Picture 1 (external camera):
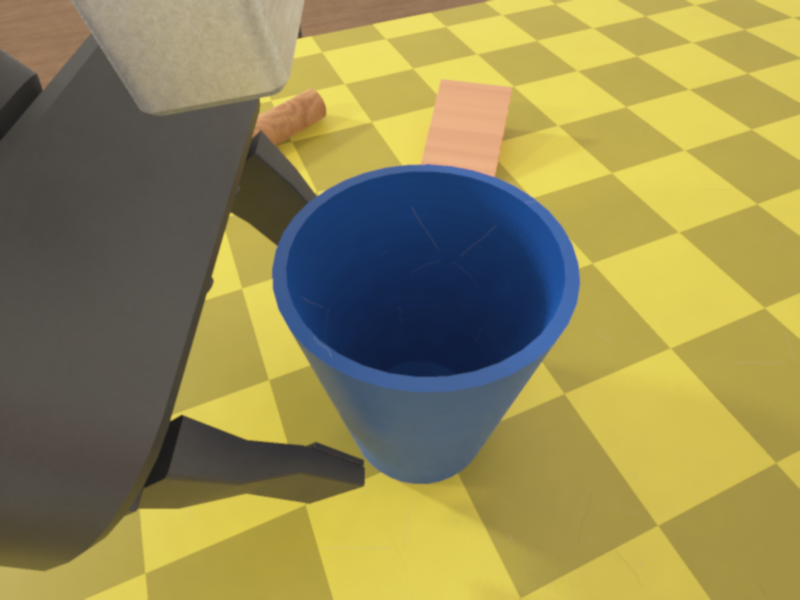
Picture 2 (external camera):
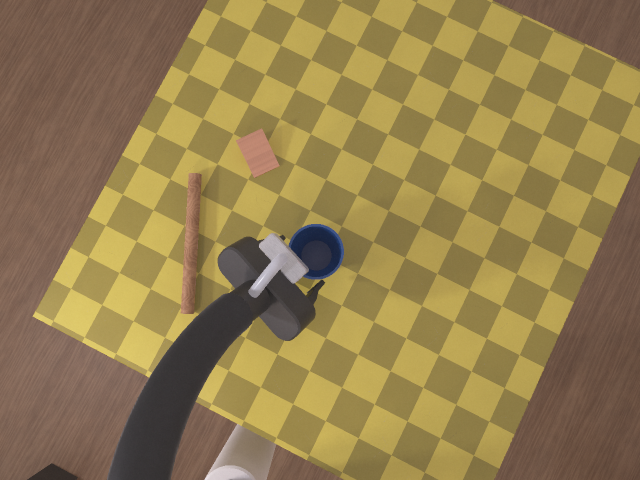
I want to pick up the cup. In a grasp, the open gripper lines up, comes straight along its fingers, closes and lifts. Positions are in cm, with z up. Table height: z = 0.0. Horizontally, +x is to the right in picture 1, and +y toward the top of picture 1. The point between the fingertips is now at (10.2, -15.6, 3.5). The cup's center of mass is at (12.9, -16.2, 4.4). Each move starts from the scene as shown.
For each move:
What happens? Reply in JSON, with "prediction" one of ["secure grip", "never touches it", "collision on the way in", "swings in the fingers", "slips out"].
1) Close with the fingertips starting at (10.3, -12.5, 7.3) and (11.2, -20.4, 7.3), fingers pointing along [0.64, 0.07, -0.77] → {"prediction": "secure grip"}
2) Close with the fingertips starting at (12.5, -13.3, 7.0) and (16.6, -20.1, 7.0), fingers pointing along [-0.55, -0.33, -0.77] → {"prediction": "collision on the way in"}
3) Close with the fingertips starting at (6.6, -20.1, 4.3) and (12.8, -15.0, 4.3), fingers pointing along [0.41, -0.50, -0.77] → {"prediction": "collision on the way in"}
